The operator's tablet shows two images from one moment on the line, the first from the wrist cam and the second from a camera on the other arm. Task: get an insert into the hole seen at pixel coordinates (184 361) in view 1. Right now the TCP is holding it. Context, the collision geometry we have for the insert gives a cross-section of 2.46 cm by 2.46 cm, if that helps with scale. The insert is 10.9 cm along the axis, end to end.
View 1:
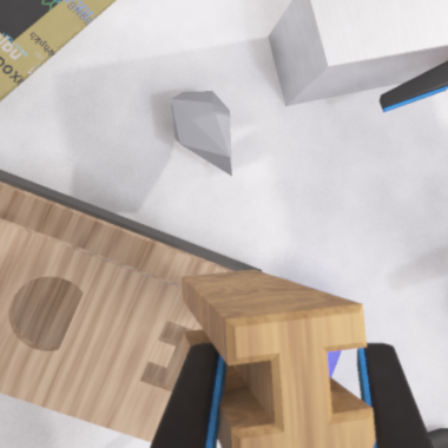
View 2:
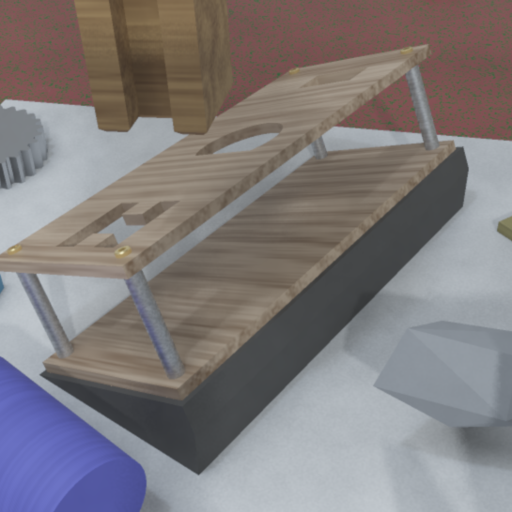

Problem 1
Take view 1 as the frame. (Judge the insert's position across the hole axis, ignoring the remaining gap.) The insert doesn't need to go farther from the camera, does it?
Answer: Yes, it does.
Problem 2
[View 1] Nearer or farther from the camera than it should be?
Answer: nearer
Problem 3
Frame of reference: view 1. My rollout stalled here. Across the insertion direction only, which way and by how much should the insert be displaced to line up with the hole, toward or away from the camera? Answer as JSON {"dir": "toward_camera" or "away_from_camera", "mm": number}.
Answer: {"dir": "away_from_camera", "mm": 33.7}
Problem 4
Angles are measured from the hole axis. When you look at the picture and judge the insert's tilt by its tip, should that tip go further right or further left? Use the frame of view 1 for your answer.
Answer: The tip should go further right.
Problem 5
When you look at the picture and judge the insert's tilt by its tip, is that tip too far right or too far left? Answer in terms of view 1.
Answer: The tip is too far left.
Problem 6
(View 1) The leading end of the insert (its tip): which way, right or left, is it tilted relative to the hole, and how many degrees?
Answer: Left, 6°
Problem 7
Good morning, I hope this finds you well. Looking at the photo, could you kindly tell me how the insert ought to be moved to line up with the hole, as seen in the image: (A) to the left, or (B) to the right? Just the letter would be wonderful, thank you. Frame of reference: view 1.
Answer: A
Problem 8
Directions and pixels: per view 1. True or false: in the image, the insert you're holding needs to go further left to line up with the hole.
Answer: True
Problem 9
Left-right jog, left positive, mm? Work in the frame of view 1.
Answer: 11.2 mm
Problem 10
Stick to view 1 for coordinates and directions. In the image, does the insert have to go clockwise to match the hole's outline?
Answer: Yes.
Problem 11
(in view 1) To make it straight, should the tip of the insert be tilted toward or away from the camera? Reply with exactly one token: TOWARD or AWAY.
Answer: TOWARD
